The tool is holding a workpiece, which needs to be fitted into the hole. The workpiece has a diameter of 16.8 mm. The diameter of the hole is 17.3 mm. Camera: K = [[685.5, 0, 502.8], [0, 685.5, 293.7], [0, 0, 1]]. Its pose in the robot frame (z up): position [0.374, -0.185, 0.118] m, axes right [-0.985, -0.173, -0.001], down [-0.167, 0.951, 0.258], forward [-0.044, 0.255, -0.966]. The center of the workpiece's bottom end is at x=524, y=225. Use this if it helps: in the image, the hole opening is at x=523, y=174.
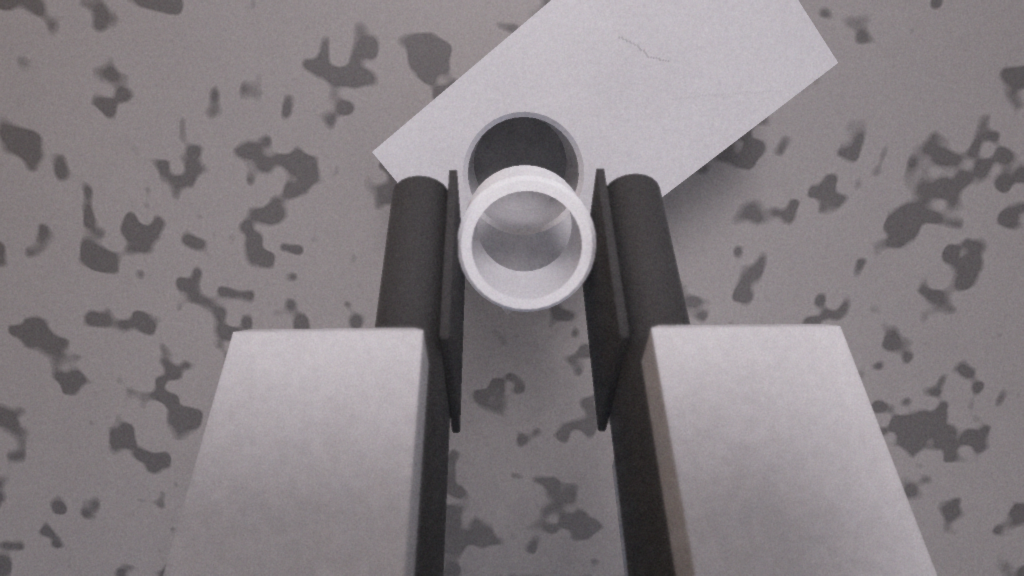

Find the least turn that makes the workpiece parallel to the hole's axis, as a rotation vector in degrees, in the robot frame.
[1, 0, 0]
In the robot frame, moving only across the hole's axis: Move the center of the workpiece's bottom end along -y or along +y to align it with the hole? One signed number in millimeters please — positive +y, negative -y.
-6
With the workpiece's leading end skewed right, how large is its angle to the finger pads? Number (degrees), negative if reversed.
0.9
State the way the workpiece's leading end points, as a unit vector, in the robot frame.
[-0.01, -0.01, -1.00]
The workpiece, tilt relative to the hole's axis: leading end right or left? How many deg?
0.5 degrees right
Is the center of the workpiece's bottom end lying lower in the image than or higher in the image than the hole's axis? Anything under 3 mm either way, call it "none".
Lower
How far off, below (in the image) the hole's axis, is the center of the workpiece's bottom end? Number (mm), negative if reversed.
6
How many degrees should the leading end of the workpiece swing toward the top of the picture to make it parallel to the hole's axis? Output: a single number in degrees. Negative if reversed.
-0.4
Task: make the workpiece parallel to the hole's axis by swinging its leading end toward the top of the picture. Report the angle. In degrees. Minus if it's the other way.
-0.4
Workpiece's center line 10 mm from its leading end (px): x=525, y=238
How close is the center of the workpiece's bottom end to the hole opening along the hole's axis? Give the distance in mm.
Can't tell exactly from nearly end-on: about 1 to 13 mm. A look from the side would settle it.
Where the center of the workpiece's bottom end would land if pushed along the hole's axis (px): x=522, y=214
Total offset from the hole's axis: 6 mm
